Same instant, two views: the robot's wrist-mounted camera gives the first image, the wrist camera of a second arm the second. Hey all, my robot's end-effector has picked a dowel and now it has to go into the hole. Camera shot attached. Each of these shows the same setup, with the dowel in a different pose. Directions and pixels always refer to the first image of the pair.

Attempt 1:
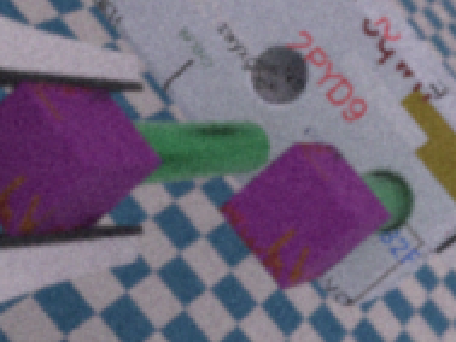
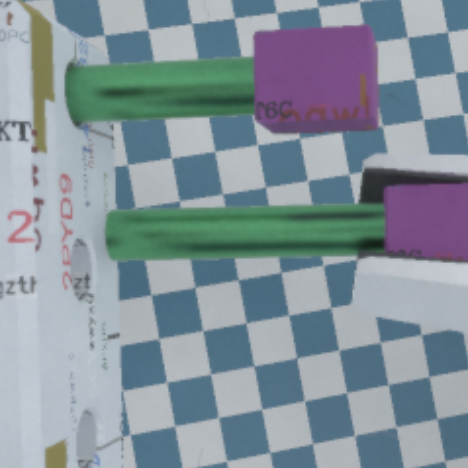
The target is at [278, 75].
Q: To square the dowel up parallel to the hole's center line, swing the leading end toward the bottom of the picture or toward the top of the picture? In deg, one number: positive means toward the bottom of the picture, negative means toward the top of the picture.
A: 2

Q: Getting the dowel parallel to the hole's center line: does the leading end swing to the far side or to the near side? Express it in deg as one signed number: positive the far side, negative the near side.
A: 2

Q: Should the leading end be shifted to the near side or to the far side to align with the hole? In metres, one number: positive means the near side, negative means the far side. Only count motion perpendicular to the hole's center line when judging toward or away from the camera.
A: 0.0038
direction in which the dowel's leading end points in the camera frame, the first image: [0.17, -0.01, 0.98]

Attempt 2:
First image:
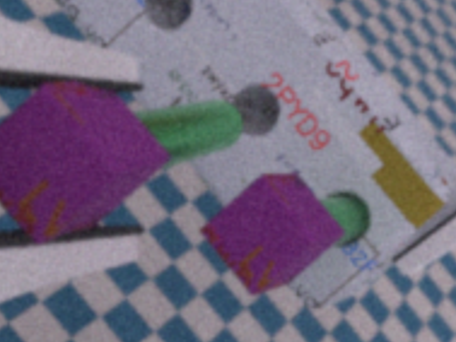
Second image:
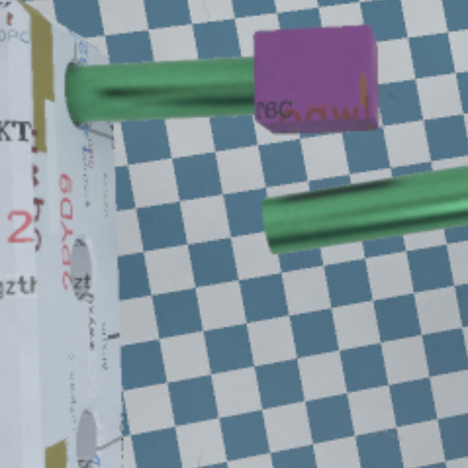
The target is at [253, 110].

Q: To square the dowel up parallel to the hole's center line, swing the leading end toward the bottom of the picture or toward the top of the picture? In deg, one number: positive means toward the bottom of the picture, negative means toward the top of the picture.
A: 5

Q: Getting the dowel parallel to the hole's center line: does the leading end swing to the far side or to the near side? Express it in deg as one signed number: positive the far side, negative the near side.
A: -5

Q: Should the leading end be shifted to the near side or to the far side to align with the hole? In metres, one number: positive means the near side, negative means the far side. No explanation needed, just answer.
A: -0.0049
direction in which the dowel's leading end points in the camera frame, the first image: [0.06, -0.08, 1.00]

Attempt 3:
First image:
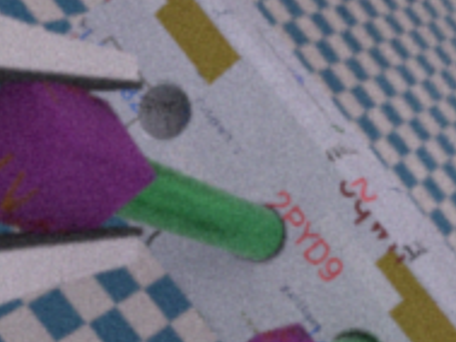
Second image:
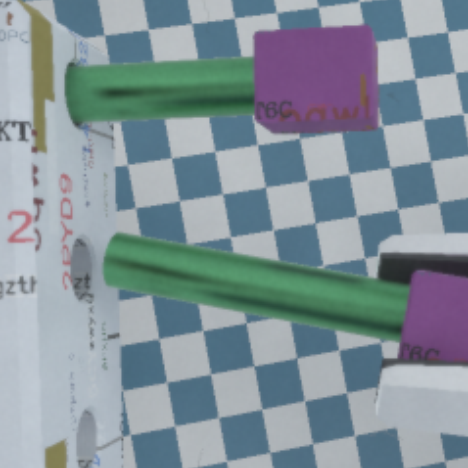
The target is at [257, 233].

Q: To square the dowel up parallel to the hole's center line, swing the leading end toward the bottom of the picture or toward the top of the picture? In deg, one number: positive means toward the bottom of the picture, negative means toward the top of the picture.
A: -11

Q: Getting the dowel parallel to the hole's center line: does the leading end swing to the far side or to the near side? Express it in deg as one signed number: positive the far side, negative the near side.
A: 4

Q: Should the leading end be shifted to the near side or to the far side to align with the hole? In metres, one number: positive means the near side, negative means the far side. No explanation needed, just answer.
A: -0.0023
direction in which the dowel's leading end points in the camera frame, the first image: [0.24, 0.25, 0.94]

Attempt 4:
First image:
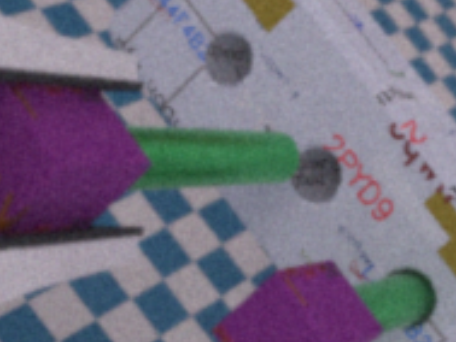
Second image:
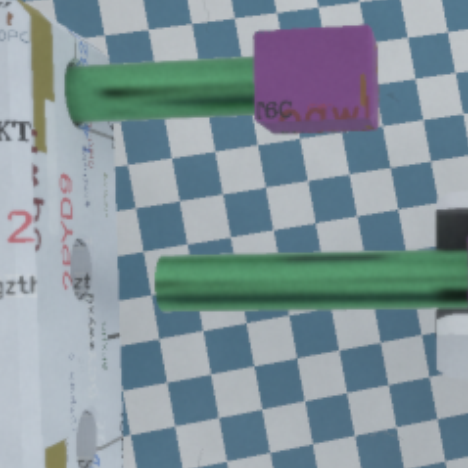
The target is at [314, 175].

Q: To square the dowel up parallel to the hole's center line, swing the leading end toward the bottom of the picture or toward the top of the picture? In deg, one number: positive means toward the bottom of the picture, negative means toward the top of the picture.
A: 0

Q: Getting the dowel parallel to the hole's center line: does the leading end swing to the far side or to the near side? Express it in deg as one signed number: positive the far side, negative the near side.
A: 0

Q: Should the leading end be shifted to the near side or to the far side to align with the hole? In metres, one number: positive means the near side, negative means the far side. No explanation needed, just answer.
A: -0.0001
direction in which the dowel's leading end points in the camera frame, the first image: [0.31, 0.02, 0.95]

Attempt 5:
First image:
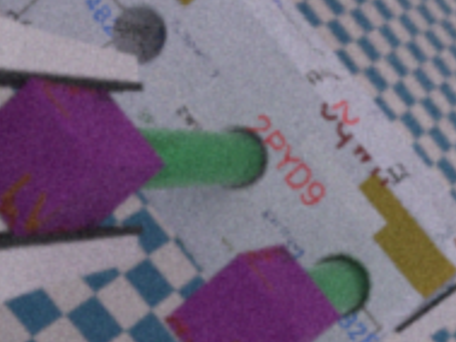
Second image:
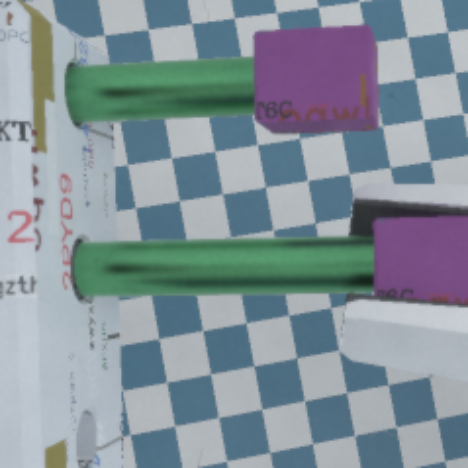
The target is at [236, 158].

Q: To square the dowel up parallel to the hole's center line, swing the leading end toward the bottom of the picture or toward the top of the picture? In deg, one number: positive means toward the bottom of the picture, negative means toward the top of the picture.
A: 0

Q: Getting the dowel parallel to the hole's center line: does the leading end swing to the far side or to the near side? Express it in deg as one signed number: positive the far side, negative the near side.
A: 0

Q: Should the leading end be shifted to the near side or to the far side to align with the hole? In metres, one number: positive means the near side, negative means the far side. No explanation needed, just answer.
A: 0.0000
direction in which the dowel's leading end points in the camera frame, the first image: [0.14, 0.02, 0.99]

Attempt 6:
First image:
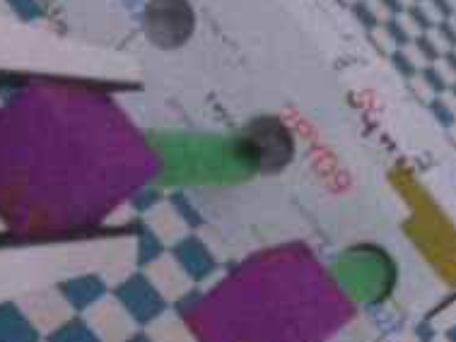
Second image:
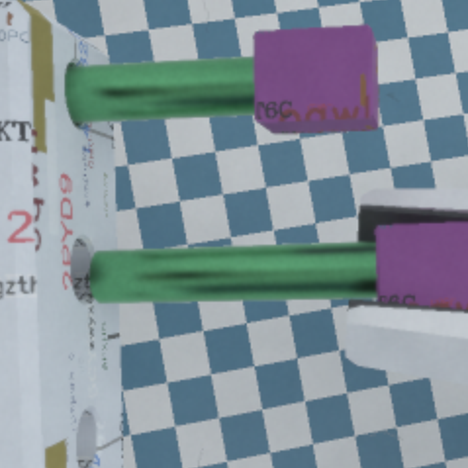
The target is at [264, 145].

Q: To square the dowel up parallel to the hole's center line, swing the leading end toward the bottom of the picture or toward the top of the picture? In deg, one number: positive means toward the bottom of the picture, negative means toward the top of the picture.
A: -2

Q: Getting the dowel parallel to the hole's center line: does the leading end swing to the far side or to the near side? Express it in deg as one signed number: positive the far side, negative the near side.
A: -4

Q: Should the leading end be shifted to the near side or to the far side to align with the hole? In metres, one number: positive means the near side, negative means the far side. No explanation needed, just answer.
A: 0.0044
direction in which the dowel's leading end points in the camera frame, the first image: [0.14, 0.02, 0.99]
